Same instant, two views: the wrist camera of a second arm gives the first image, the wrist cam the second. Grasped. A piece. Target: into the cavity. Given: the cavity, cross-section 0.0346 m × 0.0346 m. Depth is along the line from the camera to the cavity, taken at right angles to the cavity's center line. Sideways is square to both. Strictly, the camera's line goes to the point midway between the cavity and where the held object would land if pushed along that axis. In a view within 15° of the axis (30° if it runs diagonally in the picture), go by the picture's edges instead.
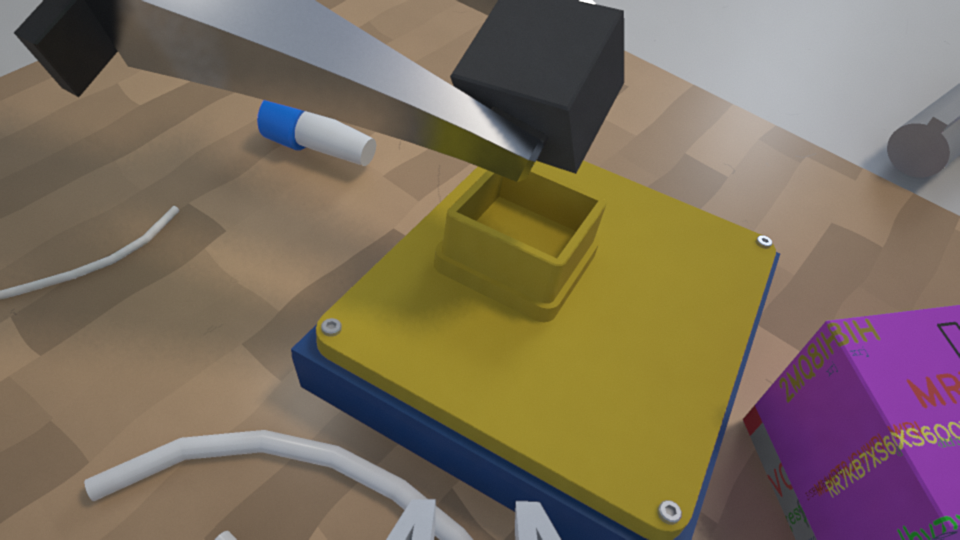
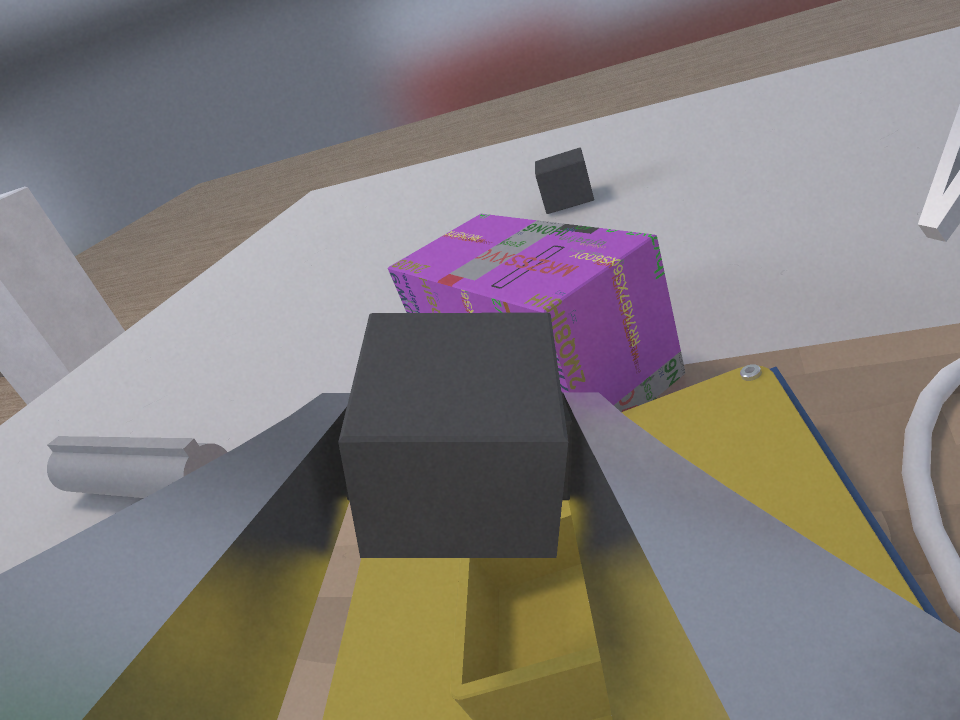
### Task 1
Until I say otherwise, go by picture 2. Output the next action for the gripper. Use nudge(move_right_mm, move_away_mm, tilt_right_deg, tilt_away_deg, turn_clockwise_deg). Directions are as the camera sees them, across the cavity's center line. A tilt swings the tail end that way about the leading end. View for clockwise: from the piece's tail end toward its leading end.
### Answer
nudge(1.4, 1.2, -21, 19, 0)
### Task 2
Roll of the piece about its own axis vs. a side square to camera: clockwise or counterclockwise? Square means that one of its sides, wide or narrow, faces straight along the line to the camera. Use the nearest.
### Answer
Clockwise
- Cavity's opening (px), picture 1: (529, 206)
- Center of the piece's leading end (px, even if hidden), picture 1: (547, 112)
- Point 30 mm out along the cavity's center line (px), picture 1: (549, 124)
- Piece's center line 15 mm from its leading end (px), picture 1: (542, 77)
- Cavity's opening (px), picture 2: (539, 587)
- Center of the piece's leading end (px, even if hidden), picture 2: (461, 485)
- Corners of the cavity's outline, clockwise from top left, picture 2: (470, 549), (606, 503), (630, 636), (461, 684)
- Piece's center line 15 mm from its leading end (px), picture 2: (458, 426)
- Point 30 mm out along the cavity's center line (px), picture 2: (472, 489)
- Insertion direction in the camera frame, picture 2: [0.46, 0.77, 0.44]
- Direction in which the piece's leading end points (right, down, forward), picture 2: [0.01, 0.79, 0.61]
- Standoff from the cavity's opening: 3.29 cm
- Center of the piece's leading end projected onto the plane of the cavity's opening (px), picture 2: (535, 594)
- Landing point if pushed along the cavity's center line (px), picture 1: (526, 202)
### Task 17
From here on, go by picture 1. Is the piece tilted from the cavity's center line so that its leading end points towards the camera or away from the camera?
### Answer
Away
